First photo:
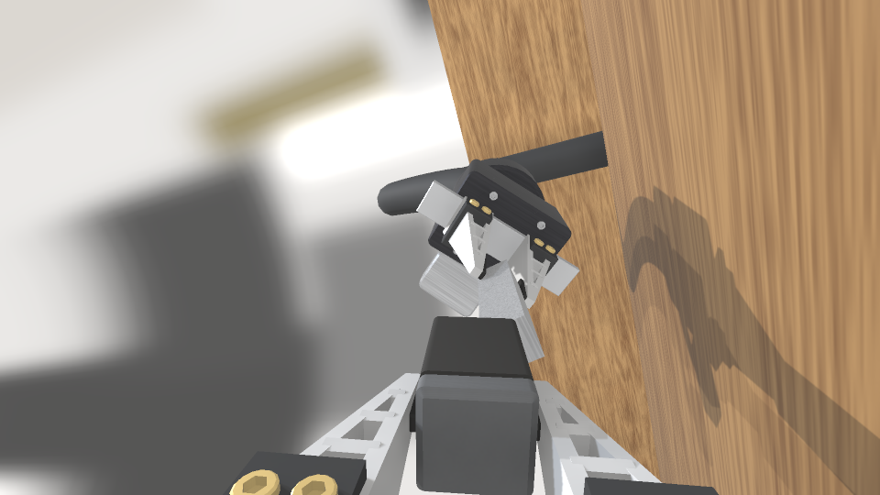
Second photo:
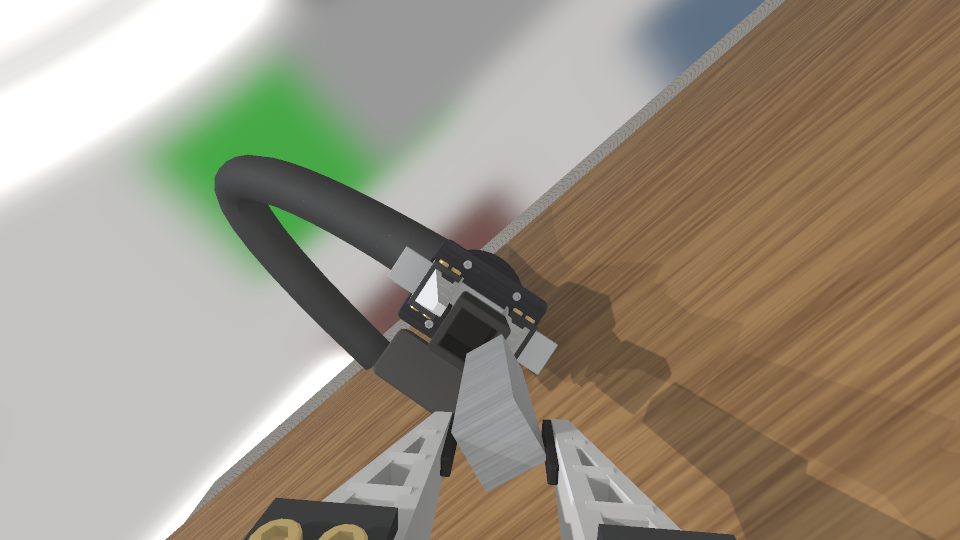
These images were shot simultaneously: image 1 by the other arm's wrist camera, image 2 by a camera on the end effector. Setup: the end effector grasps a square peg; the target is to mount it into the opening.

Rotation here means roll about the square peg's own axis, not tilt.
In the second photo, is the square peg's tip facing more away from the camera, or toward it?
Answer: away

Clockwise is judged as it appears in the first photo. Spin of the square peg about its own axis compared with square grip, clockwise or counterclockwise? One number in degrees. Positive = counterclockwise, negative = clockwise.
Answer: -32
